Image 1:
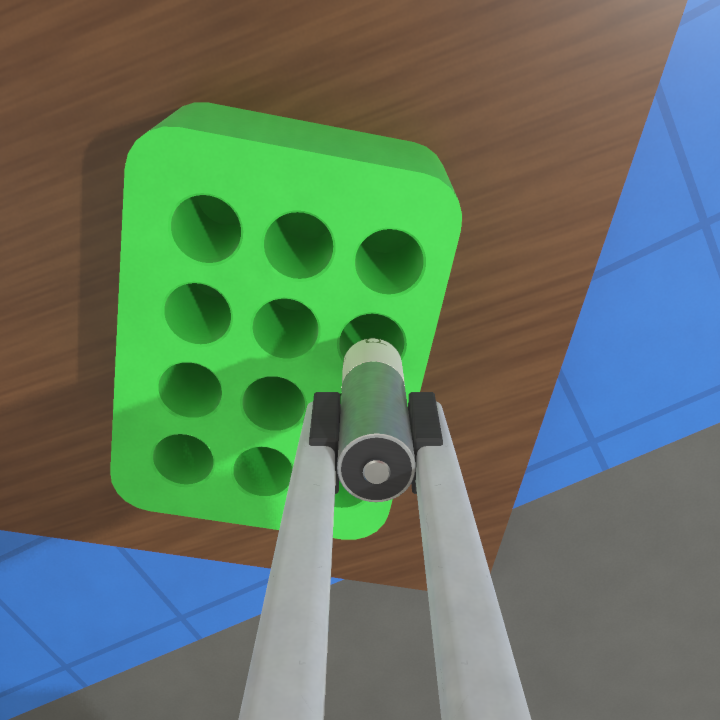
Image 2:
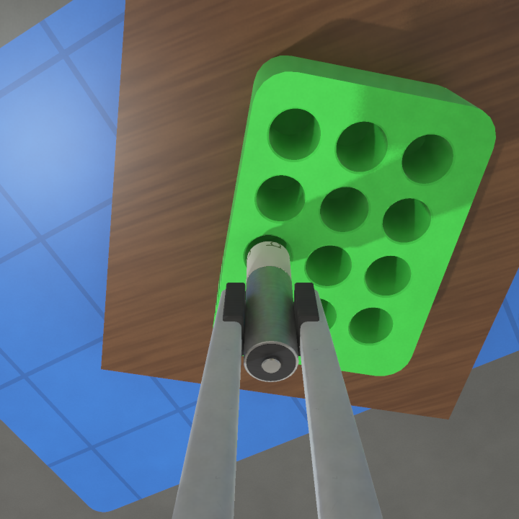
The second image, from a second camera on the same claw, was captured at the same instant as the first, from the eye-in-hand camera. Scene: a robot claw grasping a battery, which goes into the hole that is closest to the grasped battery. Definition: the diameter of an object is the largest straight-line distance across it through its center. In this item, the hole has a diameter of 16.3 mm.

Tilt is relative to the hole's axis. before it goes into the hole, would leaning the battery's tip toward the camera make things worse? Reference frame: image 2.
yes

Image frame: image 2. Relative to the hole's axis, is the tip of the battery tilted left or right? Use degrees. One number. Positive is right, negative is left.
0

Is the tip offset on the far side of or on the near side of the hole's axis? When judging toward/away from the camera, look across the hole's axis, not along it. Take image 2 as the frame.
near side

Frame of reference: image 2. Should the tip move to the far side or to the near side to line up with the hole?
far side
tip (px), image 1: [372, 365]
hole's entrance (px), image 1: [371, 344]
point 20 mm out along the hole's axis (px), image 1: [373, 383]
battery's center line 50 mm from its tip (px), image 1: [376, 469]
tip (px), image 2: [268, 259]
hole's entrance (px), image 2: [268, 256]
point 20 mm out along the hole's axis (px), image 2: [269, 285]
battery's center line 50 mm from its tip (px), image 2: [271, 363]
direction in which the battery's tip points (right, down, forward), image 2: [0.00, -0.54, 0.84]
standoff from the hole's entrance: 6.5 mm
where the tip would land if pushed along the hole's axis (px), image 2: [268, 250]
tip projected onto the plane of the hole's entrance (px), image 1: [372, 353]

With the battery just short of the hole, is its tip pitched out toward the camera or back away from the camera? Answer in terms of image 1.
Back away from the camera

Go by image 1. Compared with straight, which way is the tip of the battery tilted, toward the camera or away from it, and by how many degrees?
Away from the camera, 5°
